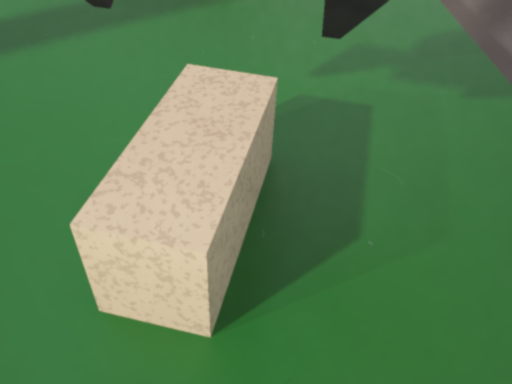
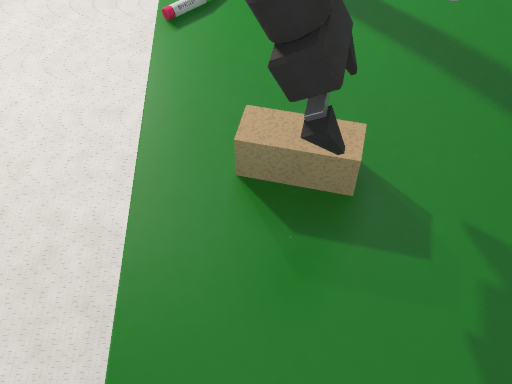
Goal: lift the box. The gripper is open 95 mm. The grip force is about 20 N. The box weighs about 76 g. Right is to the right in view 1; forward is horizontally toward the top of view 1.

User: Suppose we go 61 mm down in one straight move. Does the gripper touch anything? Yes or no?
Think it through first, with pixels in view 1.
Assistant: Path of the gripper's tip: [214, 17] to [216, 131]
Height above the table: 88 mm to 27 mm
Nothing is in the way.
Answer: No
